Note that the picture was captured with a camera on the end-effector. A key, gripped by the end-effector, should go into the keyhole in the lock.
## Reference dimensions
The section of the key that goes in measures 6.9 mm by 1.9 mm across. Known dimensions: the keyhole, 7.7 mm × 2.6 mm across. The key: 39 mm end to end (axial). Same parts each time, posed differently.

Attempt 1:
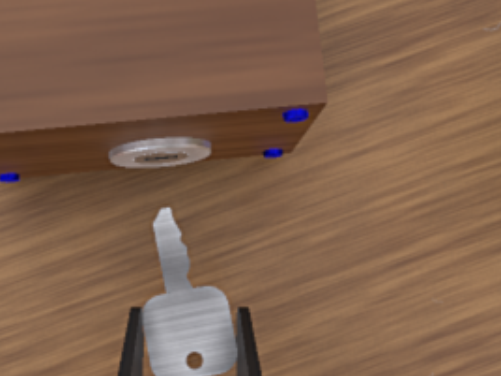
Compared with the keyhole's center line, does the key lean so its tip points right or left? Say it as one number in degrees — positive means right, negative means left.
-6
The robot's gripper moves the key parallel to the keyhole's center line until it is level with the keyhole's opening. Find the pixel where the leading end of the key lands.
[161, 159]

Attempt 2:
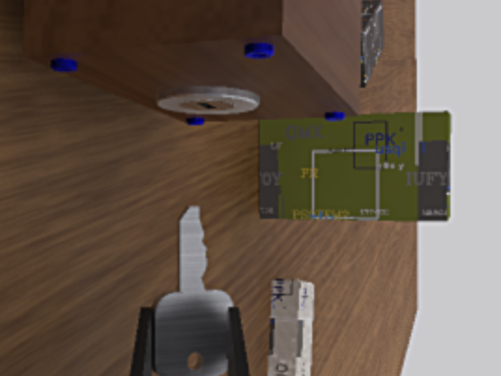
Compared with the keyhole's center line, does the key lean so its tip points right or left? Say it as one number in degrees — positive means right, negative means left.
-1
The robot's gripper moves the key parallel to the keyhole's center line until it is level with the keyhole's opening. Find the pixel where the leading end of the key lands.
[195, 105]

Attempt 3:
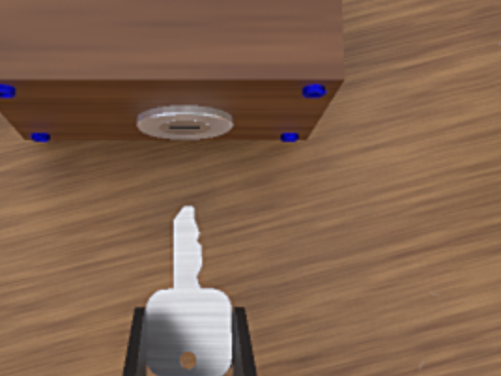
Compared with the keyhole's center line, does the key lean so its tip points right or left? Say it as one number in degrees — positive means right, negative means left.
0
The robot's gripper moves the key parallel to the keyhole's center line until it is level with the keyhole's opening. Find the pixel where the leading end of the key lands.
[189, 121]

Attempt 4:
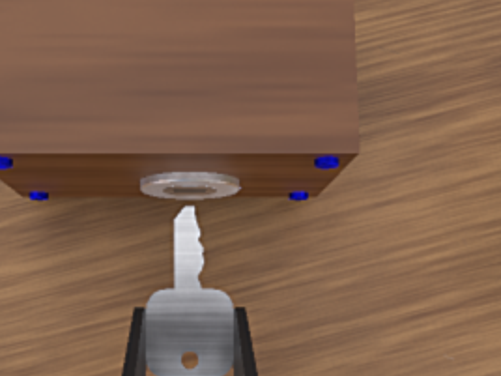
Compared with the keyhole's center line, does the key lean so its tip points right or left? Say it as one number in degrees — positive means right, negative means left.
0
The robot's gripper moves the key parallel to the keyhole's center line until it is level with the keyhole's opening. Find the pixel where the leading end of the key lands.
[189, 190]

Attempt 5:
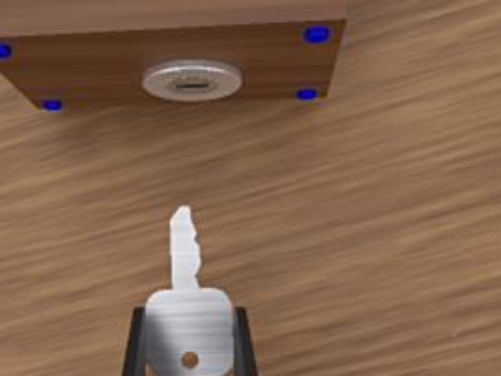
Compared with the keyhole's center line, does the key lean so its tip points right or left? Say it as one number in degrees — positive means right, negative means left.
-2
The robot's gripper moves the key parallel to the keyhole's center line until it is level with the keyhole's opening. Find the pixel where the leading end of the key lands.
[184, 89]

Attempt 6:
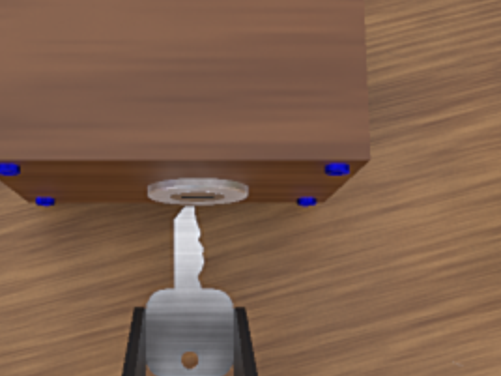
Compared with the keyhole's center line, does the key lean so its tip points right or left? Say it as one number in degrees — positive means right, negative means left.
0
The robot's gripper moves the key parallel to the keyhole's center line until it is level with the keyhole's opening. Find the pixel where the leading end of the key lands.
[189, 197]
